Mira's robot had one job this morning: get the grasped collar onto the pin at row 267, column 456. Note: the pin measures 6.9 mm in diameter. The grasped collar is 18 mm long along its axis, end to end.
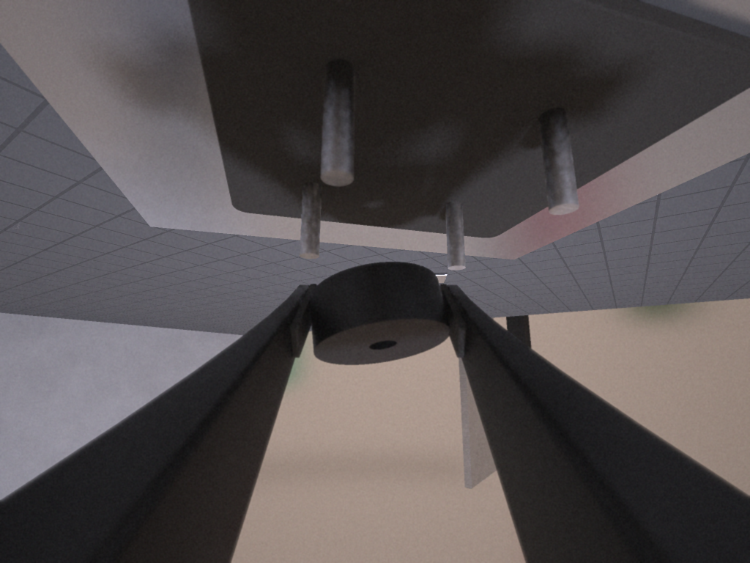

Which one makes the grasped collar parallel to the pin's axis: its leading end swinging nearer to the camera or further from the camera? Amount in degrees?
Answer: Nearer, 12°

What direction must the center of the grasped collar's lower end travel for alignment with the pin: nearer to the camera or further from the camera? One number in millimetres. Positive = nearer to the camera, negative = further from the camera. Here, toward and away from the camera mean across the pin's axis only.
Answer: -25

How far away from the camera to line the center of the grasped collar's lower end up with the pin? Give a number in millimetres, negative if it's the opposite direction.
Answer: 25

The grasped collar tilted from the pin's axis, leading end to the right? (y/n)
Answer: No

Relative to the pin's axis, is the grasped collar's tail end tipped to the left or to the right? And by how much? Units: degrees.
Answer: Right, 10°
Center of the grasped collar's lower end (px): (374, 293)
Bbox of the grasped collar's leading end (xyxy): [309, 261, 437, 318]
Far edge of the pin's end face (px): (456, 270)
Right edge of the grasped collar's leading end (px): (437, 282)
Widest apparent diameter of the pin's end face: 18 px
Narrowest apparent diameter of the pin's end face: 5 px
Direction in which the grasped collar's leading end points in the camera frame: [-0.15, -0.89, 0.44]
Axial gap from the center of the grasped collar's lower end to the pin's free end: 15 mm
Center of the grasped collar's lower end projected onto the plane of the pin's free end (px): (374, 251)
